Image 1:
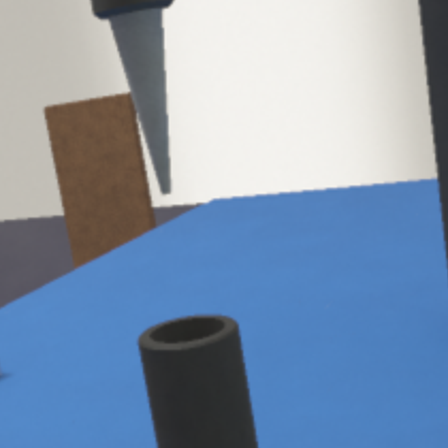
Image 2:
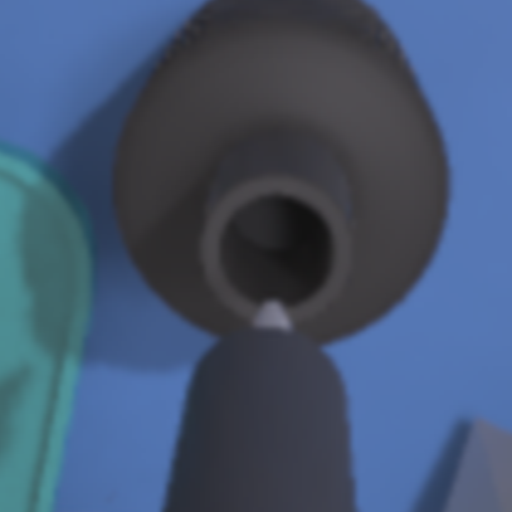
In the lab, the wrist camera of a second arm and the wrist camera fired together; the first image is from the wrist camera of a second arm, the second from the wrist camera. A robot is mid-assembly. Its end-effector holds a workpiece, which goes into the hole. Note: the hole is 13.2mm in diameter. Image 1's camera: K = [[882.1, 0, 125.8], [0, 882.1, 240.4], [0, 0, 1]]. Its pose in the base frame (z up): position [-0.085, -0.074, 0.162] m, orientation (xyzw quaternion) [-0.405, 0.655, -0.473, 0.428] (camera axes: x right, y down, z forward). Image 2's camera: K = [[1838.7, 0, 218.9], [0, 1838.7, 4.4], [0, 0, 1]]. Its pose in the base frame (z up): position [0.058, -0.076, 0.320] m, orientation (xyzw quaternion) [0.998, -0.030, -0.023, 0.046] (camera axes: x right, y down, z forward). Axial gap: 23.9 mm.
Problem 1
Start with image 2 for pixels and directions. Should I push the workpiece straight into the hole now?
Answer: Yes. It's lined up and straight, so push it straight in.
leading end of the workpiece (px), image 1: (166, 193)
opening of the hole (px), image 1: (187, 329)
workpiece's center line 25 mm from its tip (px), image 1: (140, 42)
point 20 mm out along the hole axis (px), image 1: (167, 217)
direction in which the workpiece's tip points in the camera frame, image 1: [0.18, 0.97, 0.19]
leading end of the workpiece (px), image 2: (271, 310)
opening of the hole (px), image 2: (277, 251)
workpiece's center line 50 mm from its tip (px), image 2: (261, 488)
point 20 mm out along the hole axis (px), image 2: (274, 296)
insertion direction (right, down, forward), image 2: [0.04, -0.09, 0.99]
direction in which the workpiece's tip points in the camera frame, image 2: [0.04, -0.09, 0.99]
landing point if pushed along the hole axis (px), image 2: (275, 255)
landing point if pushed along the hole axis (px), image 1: (190, 329)
